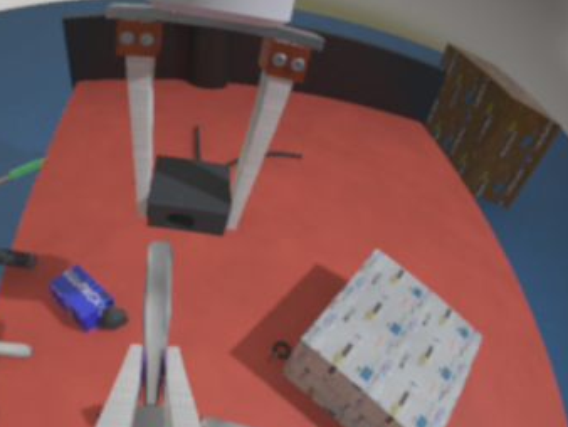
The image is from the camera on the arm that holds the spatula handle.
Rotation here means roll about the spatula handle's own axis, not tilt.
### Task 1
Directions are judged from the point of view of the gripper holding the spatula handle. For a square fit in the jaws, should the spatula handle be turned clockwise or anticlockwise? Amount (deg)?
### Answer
0.0°
